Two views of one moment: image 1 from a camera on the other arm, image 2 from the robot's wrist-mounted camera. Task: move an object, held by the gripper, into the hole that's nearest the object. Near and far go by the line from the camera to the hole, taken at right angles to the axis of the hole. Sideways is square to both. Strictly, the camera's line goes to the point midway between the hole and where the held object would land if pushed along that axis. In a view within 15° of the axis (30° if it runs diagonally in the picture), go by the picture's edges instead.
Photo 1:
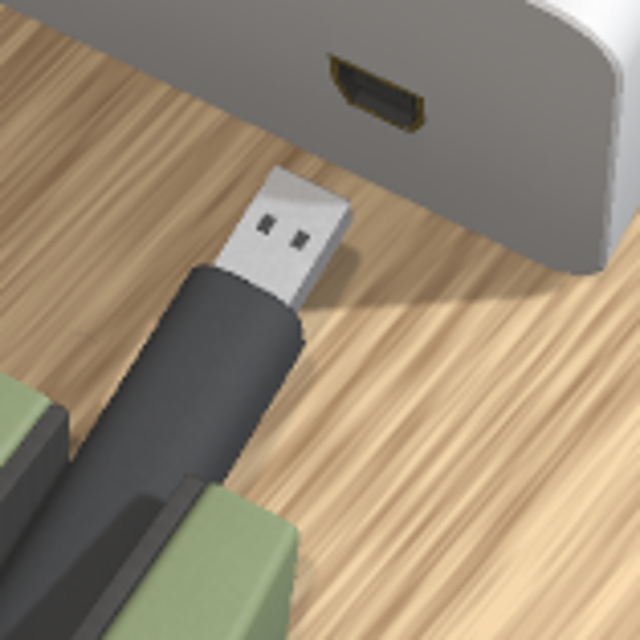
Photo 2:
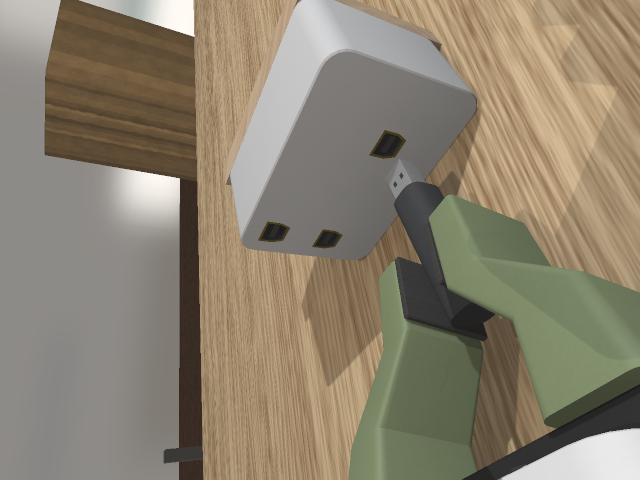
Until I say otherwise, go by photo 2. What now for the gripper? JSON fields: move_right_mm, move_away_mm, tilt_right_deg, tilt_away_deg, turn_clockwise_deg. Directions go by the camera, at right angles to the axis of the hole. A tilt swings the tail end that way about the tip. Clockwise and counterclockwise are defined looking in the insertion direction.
{"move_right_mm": 0.0, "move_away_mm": 0.0, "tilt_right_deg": 0, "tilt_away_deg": 0, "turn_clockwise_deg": 0}

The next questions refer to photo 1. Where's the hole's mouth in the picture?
(378, 97)

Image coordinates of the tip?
(316, 197)

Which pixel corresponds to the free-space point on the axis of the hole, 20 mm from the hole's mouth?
(272, 269)

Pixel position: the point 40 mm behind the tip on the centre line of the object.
(88, 568)

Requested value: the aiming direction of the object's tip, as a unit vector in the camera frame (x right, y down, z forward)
[0.46, -0.78, 0.42]

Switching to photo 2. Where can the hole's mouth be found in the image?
(388, 146)

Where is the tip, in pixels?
(401, 169)

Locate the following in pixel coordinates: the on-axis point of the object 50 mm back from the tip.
(474, 306)

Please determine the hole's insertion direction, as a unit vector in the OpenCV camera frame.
[-0.23, -0.75, 0.62]

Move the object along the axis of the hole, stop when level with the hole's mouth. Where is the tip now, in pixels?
(388, 146)

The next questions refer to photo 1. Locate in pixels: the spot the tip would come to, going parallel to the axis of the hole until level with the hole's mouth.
(378, 97)

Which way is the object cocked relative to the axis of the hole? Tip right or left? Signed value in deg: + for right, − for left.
0

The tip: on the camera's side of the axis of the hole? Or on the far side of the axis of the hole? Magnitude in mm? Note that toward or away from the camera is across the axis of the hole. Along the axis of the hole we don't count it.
0.0 mm
